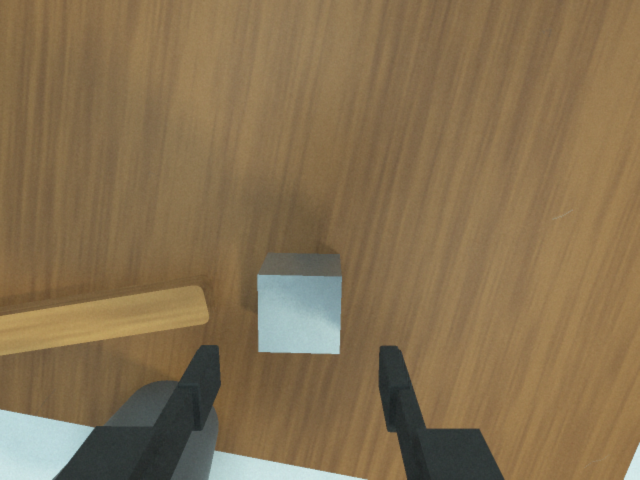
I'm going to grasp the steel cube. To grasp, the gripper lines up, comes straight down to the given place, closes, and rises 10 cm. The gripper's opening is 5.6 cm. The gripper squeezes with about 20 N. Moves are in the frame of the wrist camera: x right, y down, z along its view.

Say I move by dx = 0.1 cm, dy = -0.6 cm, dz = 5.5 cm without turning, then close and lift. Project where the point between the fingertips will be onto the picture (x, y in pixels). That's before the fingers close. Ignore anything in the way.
[306, 321]

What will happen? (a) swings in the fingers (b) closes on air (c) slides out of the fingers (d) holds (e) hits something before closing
d
